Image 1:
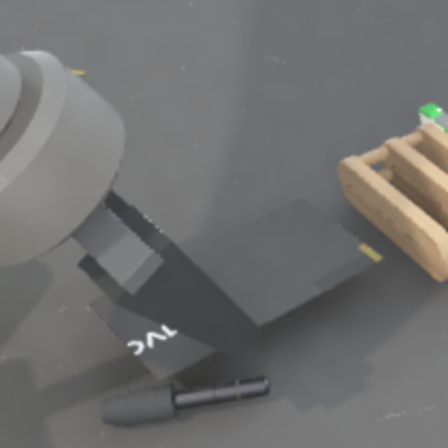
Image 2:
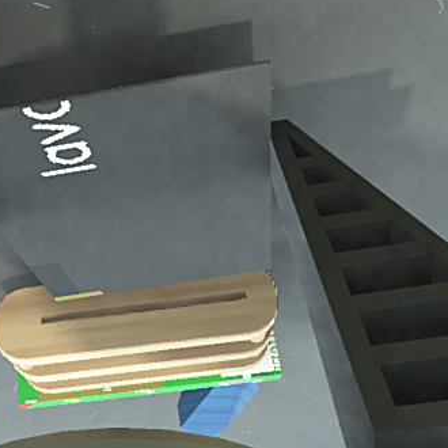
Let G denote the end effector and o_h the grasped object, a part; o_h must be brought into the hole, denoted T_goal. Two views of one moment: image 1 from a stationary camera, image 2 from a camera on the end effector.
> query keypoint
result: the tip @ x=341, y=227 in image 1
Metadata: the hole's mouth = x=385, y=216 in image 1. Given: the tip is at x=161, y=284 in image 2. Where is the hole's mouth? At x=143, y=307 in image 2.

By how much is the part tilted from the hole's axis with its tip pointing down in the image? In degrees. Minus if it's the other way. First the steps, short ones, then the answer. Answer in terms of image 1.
Tip at x=341, y=227
50 mm back along its center line: x=219, y=290
If it were straight, that would be at x=215, y=286
The difference has a component of 5.7 px down in the image
At about 2.9 px/mm, that's 5.7 / 2.9 = 2.0 mm
Its tail end leans asin(2.0 / 50) = 2° that way, so its tip points up in the image
Answer: -2
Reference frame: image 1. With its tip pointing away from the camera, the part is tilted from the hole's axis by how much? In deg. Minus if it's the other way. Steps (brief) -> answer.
If it were straight, the part would be seen about 72° from end-on
It's seen about 68° from end-on
Its tail end leans 72 - 68 = 4° toward the camera, so its tip points away from the camera
Answer: 4
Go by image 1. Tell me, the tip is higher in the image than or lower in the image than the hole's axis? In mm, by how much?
Higher, 3.2 mm
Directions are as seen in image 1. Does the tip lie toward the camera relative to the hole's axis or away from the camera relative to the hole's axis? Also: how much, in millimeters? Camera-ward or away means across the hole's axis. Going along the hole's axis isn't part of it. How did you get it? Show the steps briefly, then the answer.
Image 1: tip at x=341, y=227, hole at x=385, y=216
Image 2: tip at x=161, y=284, hole at x=143, y=307
Let g be the gap along the axis, d the offset away from image 1's camera, and s the offset downward in image 1
s ≈ -3.2 mm
In image 1 it looks 15.9 mm out along the axis: 0.94 g + 0.34 d = 15.9
In image 2 it looks 5.8 mm across the axis (right is positive): 0.86 d - 0.51 s = 5.8
Solving: g = 15.2 mm, d = 4.8 mm
Answer: Away, 4.8 mm
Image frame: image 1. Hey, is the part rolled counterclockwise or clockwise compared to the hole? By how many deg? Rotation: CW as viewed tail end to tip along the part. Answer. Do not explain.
0°
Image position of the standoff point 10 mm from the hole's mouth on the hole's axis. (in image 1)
x=361, y=227
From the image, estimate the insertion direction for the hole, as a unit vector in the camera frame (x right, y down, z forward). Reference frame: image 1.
[0.80, -0.37, 0.47]
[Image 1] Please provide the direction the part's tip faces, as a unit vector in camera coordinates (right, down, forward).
[0.75, -0.39, 0.53]
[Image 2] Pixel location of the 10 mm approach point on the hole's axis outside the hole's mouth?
x=140, y=295
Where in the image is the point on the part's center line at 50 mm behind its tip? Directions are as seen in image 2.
x=128, y=198
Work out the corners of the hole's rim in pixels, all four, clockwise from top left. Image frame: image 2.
x=41, y=316, x=245, y=291, x=246, y=299, x=42, y=324
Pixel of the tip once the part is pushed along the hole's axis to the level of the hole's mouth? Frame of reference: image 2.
x=164, y=303
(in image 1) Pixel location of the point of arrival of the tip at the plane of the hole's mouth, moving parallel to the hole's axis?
x=377, y=210
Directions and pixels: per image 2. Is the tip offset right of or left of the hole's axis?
Right
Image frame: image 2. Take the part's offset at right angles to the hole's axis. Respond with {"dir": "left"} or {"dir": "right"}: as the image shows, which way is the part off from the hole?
{"dir": "right"}
